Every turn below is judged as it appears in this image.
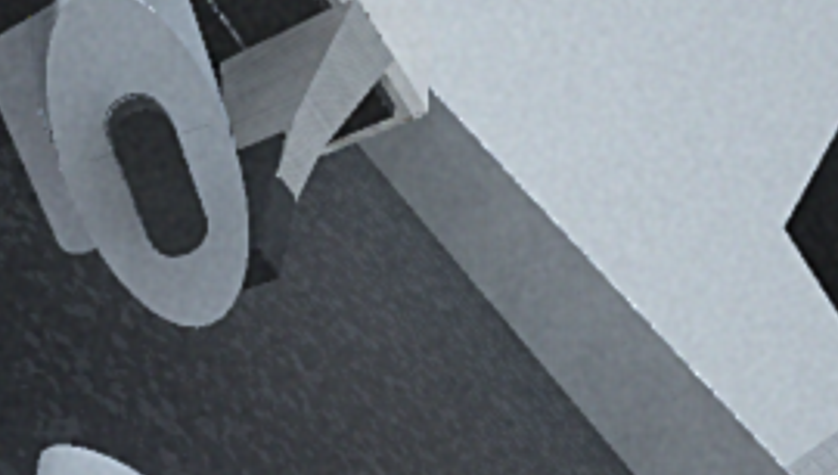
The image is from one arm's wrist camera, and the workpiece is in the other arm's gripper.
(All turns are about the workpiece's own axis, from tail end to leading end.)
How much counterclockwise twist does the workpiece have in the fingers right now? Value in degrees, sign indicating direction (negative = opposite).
-18
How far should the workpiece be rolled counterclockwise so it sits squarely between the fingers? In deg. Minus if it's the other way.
18
